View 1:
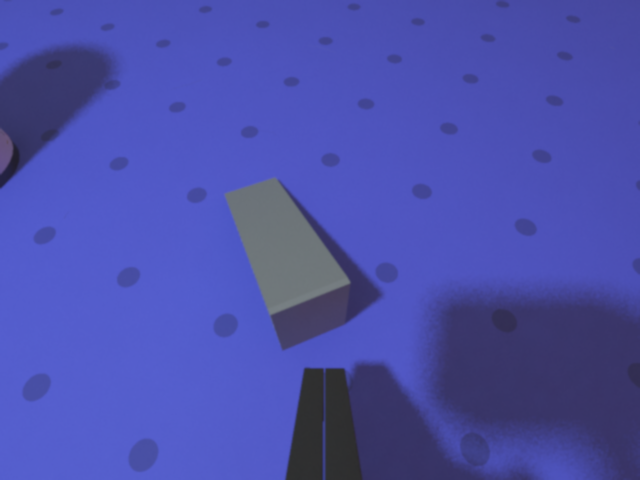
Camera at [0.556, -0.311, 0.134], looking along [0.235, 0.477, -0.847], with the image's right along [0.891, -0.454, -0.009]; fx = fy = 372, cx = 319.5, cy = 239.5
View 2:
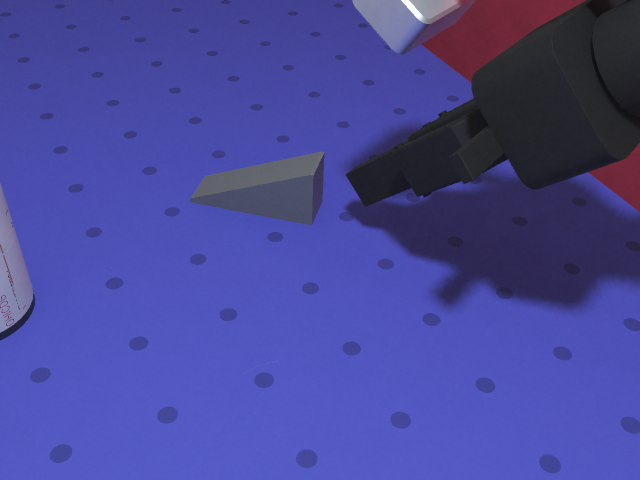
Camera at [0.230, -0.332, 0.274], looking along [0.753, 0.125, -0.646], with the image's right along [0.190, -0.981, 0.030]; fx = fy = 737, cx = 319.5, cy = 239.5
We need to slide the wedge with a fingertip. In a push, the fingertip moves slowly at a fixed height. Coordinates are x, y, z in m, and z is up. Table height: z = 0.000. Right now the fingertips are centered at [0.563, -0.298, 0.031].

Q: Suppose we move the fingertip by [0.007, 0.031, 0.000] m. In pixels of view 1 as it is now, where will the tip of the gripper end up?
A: [296, 295]

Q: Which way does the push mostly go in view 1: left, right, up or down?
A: up

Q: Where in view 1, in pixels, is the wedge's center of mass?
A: [285, 261]

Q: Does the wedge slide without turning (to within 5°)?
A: Yes

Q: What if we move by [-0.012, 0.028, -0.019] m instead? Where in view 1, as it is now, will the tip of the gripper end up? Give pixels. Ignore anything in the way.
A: [251, 350]

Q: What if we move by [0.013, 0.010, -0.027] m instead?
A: [343, 370]

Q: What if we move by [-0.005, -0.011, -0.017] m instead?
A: [327, 459]

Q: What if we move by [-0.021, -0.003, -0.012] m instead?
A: [259, 462]
